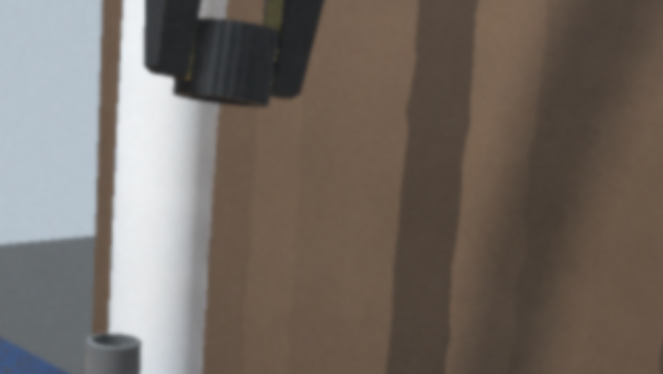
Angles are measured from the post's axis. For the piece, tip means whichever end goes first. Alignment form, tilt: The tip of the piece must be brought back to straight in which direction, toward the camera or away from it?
The tip must be brought back 10.1° away from the camera.
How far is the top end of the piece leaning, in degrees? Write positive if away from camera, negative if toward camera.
+10.1°
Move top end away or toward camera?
toward
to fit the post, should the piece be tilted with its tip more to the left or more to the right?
right
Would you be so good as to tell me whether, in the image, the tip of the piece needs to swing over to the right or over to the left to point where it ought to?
It needs to swing 5.3° over to the right.
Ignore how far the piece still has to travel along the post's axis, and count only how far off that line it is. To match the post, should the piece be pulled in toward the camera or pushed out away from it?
Pulled in
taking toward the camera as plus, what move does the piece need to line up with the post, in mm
+11.2 mm
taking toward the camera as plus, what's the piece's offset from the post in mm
-11.2 mm
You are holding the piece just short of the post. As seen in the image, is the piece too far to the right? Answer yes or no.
Yes
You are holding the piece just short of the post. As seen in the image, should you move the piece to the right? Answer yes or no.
No
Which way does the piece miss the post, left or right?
right
